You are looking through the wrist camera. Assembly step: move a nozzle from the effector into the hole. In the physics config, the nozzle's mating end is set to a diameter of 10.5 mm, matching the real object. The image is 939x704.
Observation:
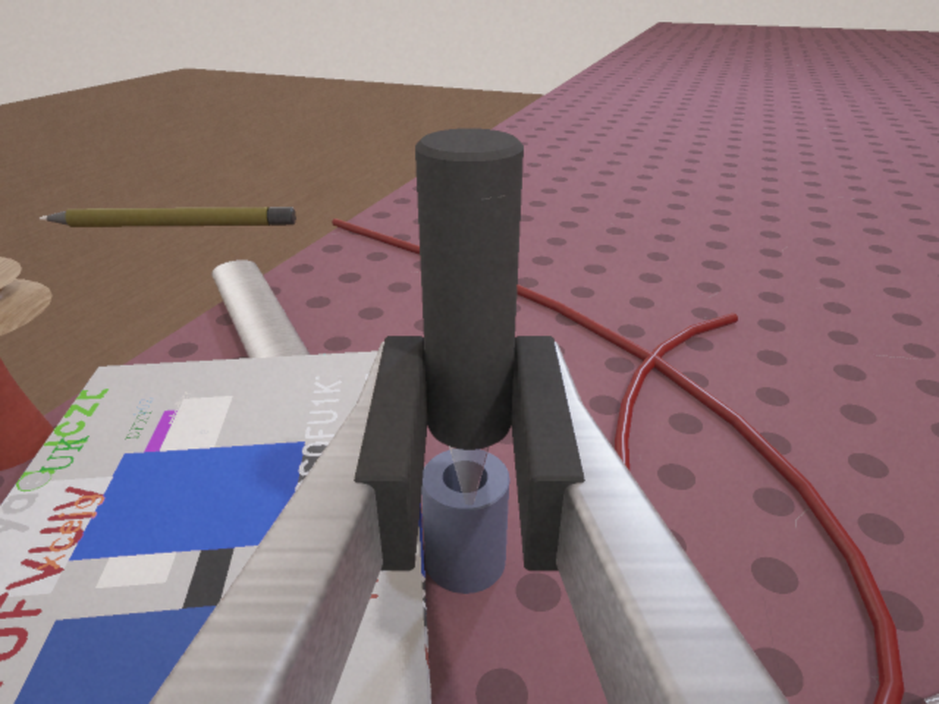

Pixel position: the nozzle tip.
(469, 501)
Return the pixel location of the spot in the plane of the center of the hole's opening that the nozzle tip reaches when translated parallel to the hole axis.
(469, 510)
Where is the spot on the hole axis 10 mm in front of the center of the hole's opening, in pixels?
(465, 444)
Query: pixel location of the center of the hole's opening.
(465, 476)
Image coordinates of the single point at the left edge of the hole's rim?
(442, 476)
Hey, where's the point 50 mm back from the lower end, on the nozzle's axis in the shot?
(469, 306)
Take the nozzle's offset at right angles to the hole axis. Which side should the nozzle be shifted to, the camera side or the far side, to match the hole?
The far side, 10.8 mm.
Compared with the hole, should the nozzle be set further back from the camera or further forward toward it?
Further back
